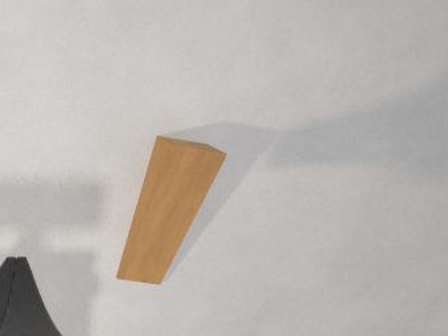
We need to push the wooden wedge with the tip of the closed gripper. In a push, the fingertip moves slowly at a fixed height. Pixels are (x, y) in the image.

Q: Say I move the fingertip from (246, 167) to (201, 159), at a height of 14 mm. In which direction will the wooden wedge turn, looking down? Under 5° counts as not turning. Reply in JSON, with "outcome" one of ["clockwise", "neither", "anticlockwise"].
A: {"outcome": "anticlockwise"}
